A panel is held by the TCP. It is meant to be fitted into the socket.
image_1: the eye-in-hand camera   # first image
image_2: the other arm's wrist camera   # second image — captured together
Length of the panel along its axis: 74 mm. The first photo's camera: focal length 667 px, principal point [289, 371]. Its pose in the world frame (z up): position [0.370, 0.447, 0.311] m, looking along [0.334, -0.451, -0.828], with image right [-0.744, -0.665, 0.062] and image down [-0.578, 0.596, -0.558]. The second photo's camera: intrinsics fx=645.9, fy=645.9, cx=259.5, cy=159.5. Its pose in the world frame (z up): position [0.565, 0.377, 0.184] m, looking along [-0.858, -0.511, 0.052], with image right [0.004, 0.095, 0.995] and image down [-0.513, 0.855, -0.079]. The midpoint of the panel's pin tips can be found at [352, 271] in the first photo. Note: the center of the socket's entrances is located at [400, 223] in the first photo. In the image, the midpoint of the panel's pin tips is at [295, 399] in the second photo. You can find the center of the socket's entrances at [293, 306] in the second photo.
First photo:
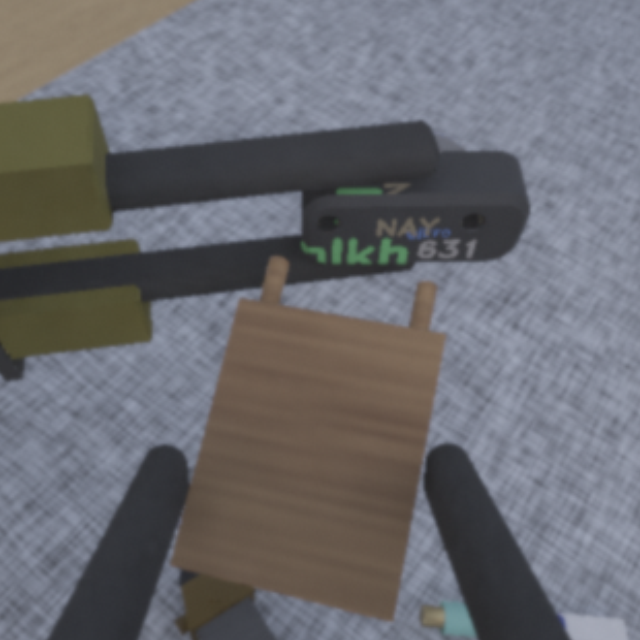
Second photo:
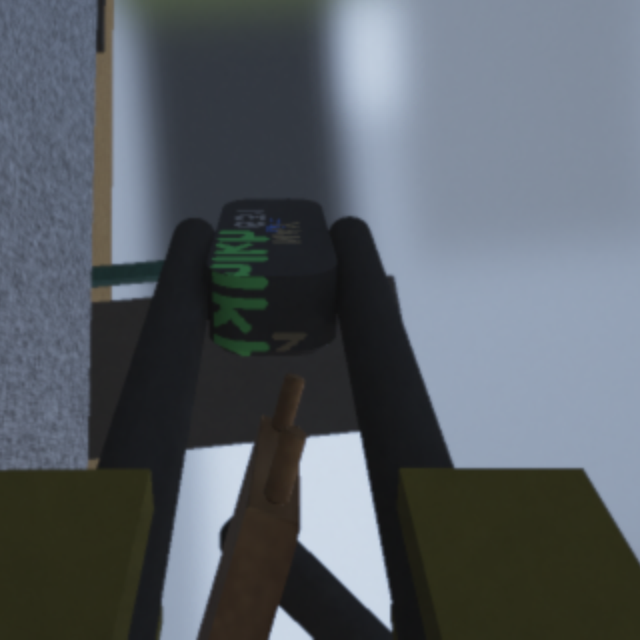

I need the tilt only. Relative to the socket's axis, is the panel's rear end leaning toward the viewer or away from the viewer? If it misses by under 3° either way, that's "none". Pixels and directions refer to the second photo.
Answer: Toward
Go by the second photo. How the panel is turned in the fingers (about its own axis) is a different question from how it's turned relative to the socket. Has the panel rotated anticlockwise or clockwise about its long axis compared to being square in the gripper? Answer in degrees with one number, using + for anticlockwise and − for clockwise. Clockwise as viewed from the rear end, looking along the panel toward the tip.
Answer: 6
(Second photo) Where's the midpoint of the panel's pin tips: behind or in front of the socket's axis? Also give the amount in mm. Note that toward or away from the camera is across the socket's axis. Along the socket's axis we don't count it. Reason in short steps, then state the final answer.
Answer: The second photo: tip at [295, 399], socket at [293, 306]
The first photo: tip at [352, 271], socket at [400, 223]
Let g be the gap along the axis, d the offset away from the second photo's camera, and s the offset to the right in the second photo
s ≈ 0.5 mm
In the second photo it looks 18.7 mm out along the axis: 0.92 g - 0.4 d = 18.7
In the first photo it looks -12.3 mm across the axis (right is positive): 0.99 d + 0.16 s = -12.3
Solving: g = 14.9 mm, d = -12.5 mm
=> In front, 12.5 mm
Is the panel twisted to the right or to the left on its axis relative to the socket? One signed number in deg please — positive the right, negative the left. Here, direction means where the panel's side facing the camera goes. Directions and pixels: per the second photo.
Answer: -4
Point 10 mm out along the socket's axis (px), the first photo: [403, 254]
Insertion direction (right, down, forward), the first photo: [0.01, -0.86, 0.51]
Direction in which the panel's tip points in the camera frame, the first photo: [0.22, -0.95, 0.22]
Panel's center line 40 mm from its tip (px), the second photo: [240, 590]
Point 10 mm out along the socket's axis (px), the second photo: [293, 348]
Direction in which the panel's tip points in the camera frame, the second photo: [0.28, -0.96, 0.04]
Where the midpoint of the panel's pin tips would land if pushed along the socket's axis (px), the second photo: [295, 332]
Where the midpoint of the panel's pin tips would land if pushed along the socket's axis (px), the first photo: [349, 224]
